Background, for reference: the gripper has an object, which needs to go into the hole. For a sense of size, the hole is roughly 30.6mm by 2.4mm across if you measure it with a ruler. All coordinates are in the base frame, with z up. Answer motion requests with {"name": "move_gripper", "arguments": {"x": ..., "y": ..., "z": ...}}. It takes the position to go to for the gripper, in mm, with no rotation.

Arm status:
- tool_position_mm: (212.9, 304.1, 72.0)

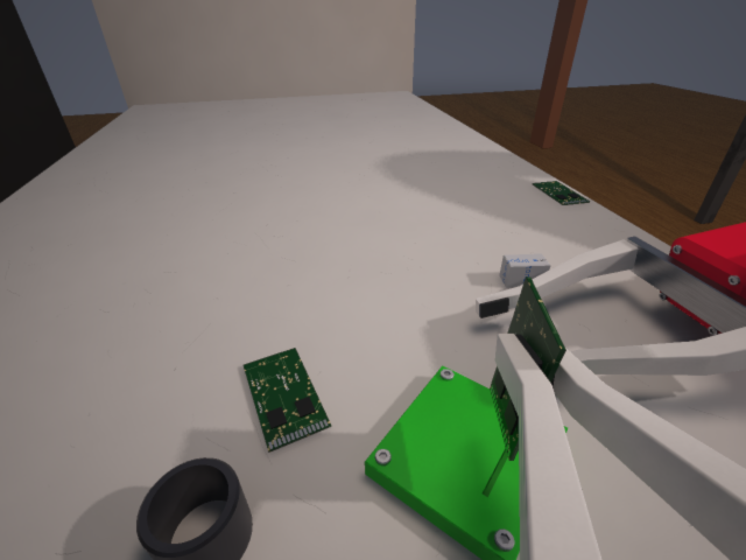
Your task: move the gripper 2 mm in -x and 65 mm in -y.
{"name": "move_gripper", "arguments": {"x": 210.9, "y": 239.1, "z": 72.0}}
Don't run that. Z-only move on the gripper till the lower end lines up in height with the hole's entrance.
{"name": "move_gripper", "arguments": {"x": 212.9, "y": 304.1, "z": 47.0}}
